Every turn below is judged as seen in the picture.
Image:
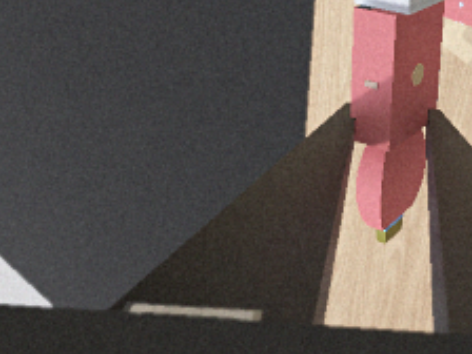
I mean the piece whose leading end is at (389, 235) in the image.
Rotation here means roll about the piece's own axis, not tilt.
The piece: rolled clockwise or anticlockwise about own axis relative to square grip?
clockwise
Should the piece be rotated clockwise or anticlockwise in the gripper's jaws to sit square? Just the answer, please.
anticlockwise
